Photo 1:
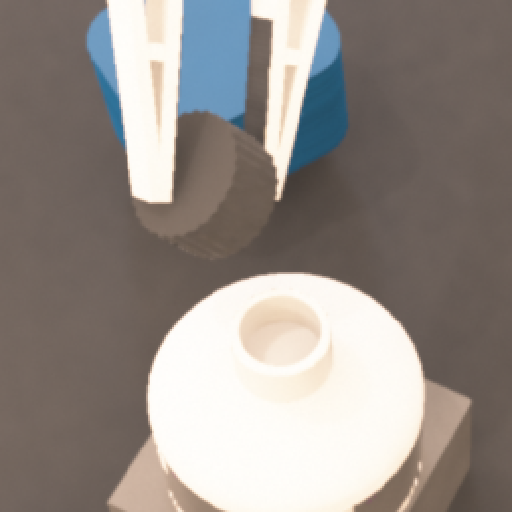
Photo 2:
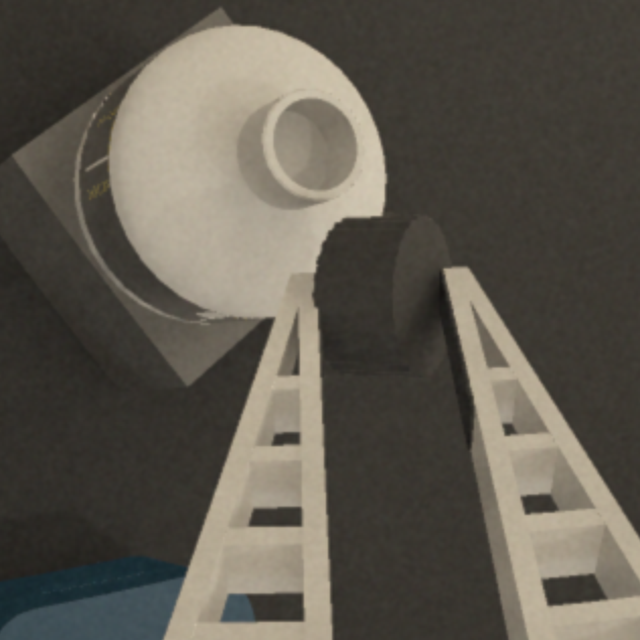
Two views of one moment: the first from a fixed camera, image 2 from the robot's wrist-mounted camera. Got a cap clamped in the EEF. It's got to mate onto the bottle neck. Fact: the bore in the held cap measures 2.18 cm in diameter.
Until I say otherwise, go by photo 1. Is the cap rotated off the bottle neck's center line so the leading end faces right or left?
Right
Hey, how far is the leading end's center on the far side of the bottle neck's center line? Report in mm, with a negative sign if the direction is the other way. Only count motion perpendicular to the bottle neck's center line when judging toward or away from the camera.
27.6
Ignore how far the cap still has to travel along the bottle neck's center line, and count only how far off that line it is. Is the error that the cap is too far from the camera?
Yes
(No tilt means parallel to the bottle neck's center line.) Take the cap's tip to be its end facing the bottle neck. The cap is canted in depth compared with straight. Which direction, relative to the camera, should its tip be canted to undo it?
Toward the camera
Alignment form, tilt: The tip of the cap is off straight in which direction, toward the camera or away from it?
The tip is off straight by 6° away from the camera.
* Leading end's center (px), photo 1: x=225, y=197
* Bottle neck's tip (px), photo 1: x=280, y=330
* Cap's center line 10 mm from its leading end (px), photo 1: x=195, y=180
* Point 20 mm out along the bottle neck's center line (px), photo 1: x=274, y=278
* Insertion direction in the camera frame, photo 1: [-0.02, 0.44, 0.90]
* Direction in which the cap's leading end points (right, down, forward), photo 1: [0.52, 0.22, 0.82]
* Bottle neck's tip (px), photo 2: x=316, y=144
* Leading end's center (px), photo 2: x=349, y=296
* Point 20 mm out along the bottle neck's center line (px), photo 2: x=372, y=120
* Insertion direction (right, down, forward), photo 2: [-0.48, 0.27, 0.83]
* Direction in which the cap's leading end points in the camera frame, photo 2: [-0.89, 0.09, 0.44]
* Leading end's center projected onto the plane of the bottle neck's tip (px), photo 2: x=321, y=300
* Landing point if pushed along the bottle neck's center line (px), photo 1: x=229, y=225
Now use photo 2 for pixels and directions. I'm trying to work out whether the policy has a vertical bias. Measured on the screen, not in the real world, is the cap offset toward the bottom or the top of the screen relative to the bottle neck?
Bottom
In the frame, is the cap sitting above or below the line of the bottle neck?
Below
